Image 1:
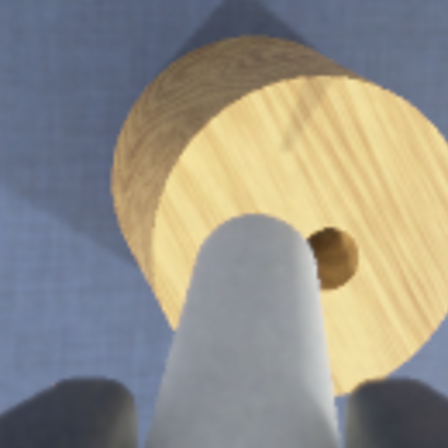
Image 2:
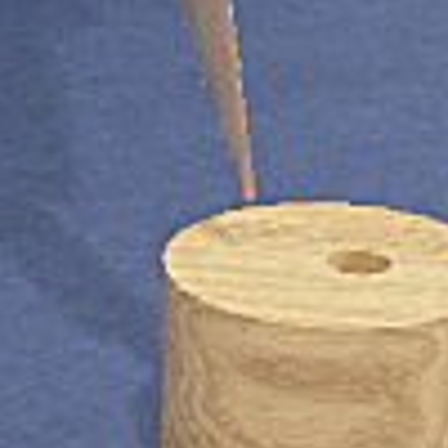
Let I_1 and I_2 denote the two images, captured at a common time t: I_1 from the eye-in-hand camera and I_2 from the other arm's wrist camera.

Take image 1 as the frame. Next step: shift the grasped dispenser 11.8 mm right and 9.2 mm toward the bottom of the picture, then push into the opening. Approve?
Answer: No. Swing the grasped dispenser's rear end 14° right and 5° toward the bottom of the picture, pivoting on its tip. Then make that move, and guide it straight in.
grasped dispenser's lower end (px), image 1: (258, 216)
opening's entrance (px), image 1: (328, 259)
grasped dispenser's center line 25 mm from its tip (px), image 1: (256, 257)
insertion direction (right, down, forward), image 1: [-0.25, -0.09, 0.96]
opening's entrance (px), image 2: (358, 262)
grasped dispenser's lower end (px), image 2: (249, 199)
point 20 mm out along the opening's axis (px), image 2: (366, 114)
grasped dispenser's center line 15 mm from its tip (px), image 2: (225, 92)
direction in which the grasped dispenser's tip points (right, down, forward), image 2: [0.18, 0.90, 0.39]
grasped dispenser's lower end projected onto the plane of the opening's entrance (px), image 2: (247, 270)
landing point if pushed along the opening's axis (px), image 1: (241, 197)
